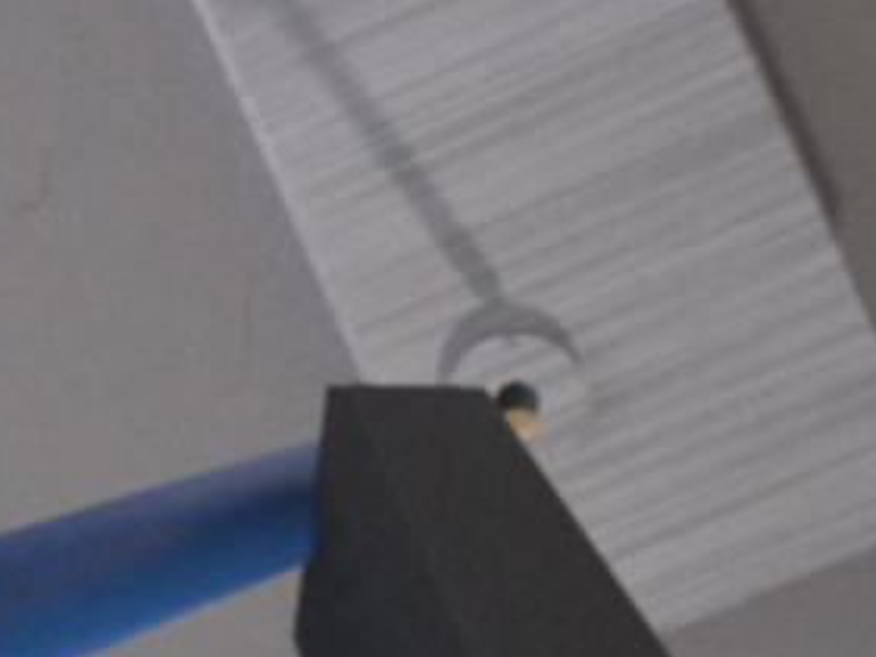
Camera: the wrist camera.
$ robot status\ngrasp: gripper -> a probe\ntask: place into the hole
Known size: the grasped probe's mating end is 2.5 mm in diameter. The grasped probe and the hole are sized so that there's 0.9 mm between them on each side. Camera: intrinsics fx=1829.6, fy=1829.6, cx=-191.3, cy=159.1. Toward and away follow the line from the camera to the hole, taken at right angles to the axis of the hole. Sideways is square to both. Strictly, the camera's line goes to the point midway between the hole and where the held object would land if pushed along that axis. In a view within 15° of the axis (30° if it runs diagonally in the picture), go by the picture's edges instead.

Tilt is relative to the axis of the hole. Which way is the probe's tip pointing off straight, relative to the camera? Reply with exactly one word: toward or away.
away

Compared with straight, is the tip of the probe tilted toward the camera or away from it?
The tip is tilted 32° away from the camera.
